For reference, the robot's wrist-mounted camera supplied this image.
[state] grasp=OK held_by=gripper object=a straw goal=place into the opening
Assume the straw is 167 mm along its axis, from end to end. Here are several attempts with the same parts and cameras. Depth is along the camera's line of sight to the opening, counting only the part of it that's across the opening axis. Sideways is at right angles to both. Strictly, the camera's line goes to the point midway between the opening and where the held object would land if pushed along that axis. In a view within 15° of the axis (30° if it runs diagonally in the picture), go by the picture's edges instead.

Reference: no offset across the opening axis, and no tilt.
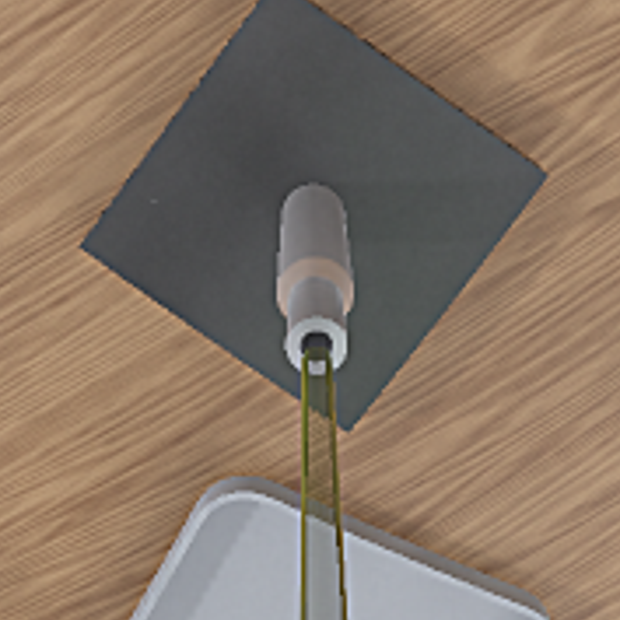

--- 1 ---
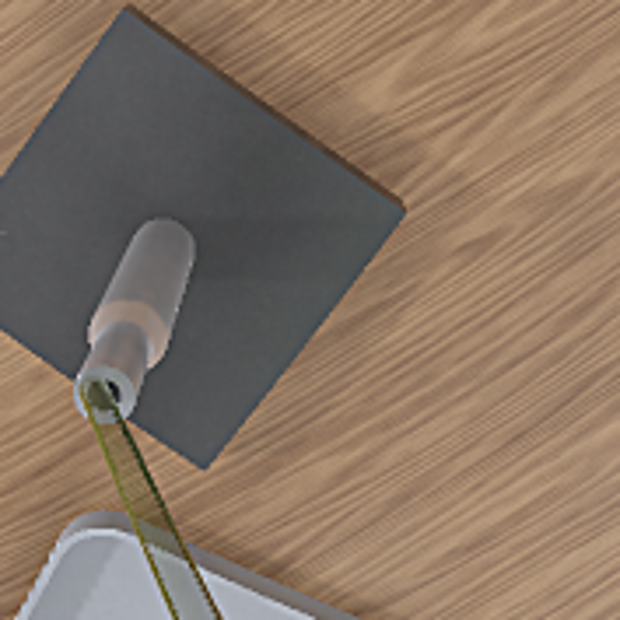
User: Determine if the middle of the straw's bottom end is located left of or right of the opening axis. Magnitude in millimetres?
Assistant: Left, 2.4 mm
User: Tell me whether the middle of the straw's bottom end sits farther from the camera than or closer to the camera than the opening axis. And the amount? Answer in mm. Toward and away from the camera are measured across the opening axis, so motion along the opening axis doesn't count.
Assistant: Closer, 1.3 mm
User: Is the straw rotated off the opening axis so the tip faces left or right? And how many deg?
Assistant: Left, 14.0 deg
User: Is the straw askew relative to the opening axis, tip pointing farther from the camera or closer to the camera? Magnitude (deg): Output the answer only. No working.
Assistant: Farther, 7.8 deg
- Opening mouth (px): [104, 395]

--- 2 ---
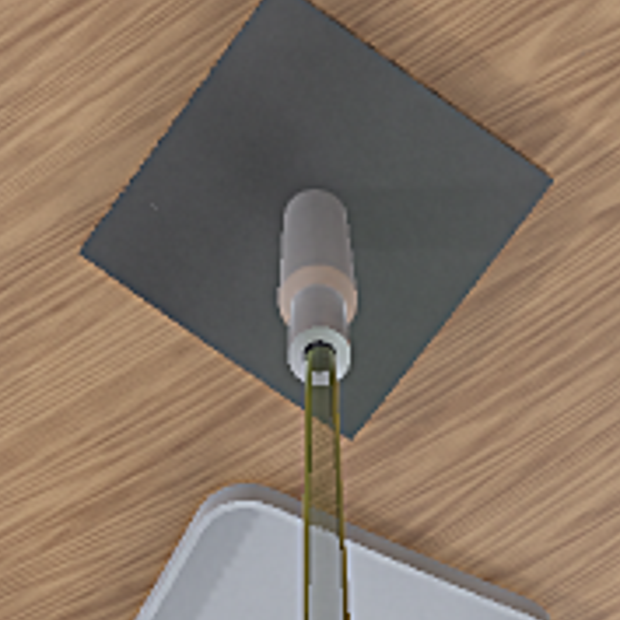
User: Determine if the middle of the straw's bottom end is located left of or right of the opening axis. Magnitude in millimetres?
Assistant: Right, 0.2 mm
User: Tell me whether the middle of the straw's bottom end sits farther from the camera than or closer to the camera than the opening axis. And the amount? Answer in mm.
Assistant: Closer, 0.3 mm
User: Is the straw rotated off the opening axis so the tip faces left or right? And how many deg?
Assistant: Right, 0.3 deg
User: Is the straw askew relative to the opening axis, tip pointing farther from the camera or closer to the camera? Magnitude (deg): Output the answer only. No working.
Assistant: 0.0 deg
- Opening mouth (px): [319, 356]

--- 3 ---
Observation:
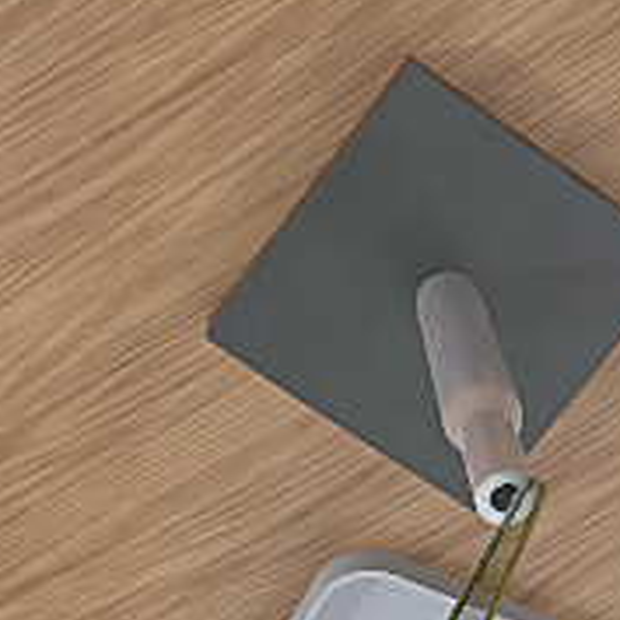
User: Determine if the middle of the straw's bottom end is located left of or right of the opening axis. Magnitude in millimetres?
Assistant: Right, 5.6 mm
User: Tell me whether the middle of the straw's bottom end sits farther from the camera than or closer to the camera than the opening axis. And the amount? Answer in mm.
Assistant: Closer, 0.3 mm
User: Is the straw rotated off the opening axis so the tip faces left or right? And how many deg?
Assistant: Right, 10.9 deg
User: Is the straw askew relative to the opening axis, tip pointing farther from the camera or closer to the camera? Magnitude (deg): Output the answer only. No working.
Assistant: Farther, 17.2 deg
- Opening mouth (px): [506, 498]

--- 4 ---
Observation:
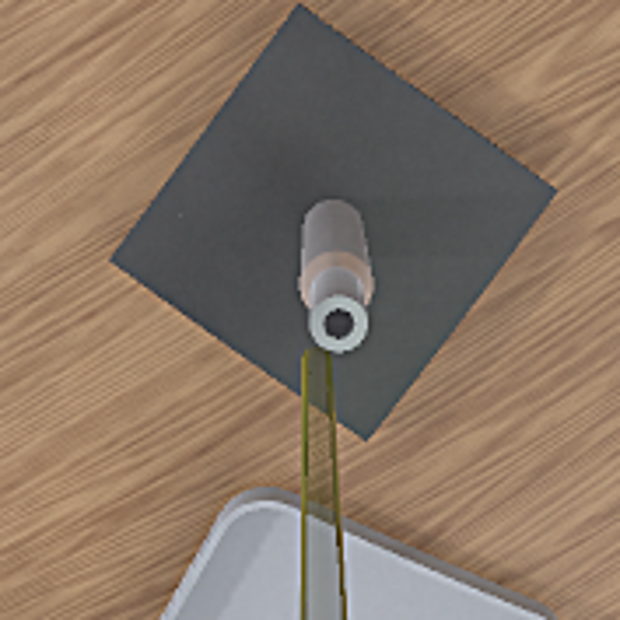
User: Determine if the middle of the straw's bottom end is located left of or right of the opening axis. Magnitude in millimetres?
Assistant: Left, 4.7 mm
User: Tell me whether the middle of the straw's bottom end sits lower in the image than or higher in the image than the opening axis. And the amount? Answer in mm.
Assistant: Lower, 0.9 mm
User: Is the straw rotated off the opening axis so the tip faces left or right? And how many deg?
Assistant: Left, 0.6 deg
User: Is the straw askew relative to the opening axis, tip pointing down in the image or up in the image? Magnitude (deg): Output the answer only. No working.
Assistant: Up, 3.6 deg
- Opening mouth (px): [338, 324]

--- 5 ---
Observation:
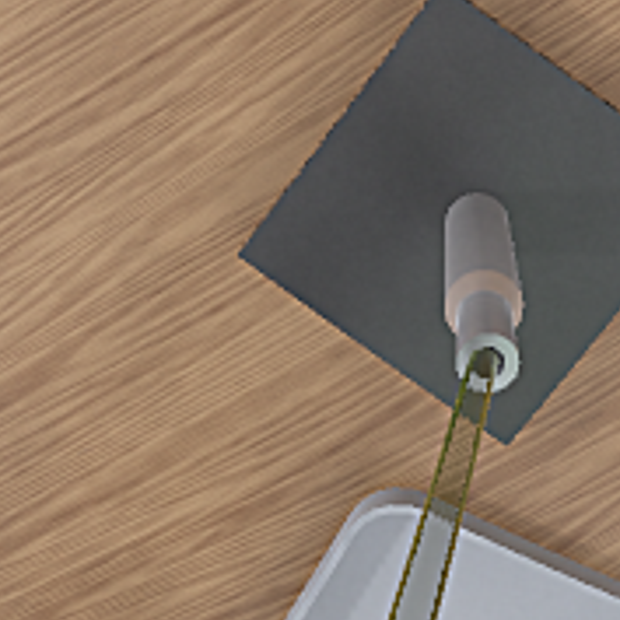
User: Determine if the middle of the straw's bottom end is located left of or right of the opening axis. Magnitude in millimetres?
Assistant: Left, 0.9 mm
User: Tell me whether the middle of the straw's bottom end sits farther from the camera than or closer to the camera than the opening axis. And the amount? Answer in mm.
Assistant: Closer, 1.3 mm
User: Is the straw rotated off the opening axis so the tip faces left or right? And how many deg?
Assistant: Right, 6.0 deg
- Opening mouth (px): [488, 363]

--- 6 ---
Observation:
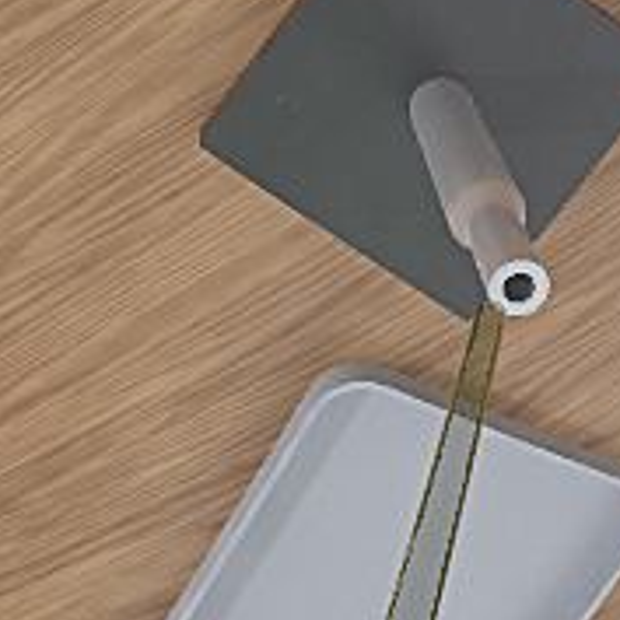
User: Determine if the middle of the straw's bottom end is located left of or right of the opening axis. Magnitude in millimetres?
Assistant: Left, 7.0 mm
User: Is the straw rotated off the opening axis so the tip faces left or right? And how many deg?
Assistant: Right, 11.5 deg
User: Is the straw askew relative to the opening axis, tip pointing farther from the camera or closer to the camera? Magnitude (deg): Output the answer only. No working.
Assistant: Farther, 10.4 deg
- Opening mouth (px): [519, 288]
